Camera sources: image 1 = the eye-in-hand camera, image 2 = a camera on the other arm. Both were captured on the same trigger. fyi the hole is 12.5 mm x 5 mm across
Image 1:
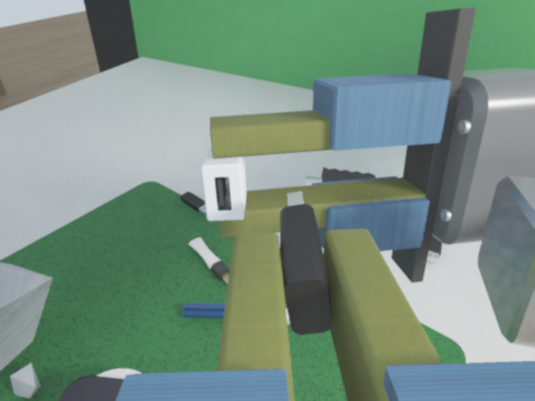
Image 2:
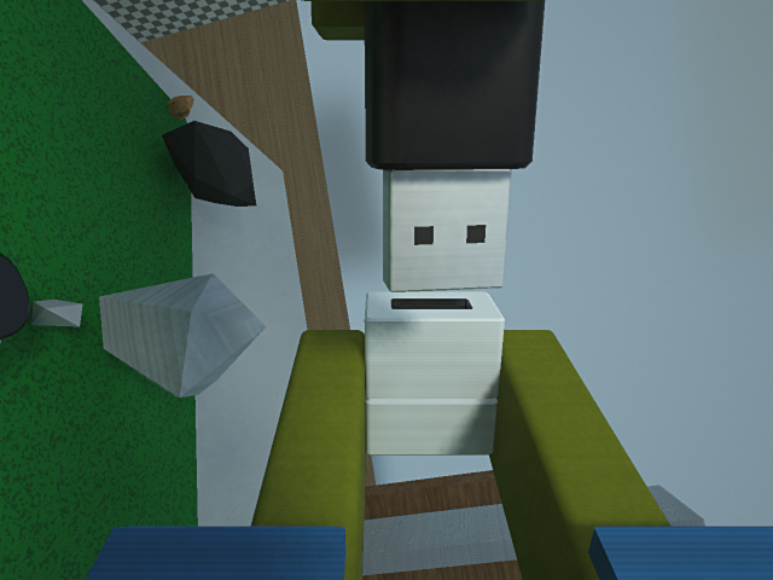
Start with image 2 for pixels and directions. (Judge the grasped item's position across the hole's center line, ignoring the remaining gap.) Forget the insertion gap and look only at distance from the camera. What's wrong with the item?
Too close to the camera.
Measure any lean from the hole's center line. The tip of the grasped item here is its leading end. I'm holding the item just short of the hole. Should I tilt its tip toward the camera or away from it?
Away from the camera.
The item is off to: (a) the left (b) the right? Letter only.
b
